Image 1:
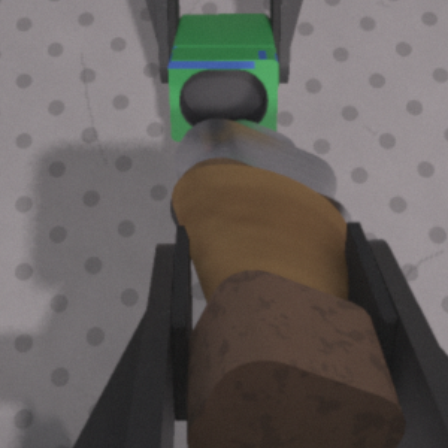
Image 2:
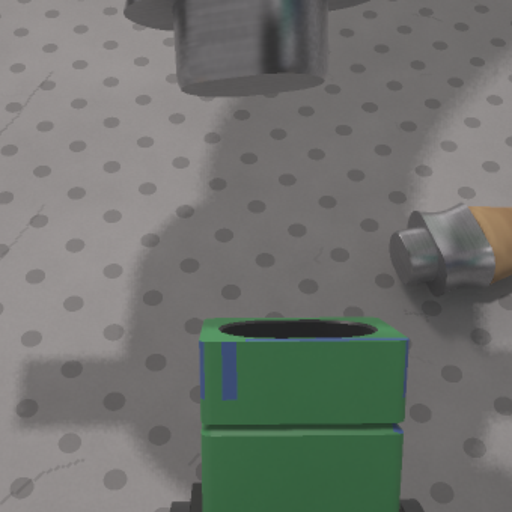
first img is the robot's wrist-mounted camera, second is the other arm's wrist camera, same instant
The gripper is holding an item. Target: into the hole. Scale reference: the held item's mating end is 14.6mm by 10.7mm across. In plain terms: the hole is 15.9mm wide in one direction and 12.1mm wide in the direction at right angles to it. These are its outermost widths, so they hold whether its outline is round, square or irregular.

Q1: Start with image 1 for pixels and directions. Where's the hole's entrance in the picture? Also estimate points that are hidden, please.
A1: x=223, y=101
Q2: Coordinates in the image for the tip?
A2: x=253, y=155
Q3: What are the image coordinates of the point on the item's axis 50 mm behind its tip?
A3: x=289, y=393
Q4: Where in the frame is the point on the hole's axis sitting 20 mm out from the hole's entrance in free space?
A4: x=222, y=147
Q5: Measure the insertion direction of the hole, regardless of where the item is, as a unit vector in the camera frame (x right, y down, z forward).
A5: [0.01, -0.44, 0.90]
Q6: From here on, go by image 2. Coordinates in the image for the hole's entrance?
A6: x=297, y=328
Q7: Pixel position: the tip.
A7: x=252, y=86
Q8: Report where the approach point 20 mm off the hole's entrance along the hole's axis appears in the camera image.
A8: x=300, y=122
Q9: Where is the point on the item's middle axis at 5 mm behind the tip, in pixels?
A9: x=250, y=28
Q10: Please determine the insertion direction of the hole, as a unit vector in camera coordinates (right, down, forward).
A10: [0.00, 0.97, 0.26]
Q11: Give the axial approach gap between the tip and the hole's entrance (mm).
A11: 23.3 mm
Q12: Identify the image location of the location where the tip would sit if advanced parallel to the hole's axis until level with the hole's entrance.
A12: x=252, y=328
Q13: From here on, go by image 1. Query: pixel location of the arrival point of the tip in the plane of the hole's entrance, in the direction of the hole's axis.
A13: x=249, y=101
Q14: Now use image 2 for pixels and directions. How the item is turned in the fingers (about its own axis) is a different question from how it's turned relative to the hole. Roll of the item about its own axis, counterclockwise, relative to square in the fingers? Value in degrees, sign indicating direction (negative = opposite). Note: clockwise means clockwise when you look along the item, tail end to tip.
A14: -25
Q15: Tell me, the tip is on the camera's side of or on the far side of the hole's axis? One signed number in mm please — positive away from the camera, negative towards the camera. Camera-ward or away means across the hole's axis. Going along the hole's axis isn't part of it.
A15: -0.4
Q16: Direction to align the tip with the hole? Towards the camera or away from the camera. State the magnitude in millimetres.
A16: Away, 0.4 mm
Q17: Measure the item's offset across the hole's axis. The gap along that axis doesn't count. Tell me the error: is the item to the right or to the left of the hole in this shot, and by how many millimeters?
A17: To the left, 4.7 millimeters
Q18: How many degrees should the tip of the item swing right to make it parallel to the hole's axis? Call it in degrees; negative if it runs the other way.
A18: -2
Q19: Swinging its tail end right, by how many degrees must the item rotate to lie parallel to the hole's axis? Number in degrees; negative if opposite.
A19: 2
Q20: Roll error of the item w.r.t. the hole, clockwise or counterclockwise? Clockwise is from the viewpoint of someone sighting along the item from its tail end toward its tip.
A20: Clockwise
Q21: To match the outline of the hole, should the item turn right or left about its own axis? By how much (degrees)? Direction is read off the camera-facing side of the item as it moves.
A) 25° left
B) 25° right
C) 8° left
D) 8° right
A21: B
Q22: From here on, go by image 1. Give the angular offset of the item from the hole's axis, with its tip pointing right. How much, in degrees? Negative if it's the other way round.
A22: -2
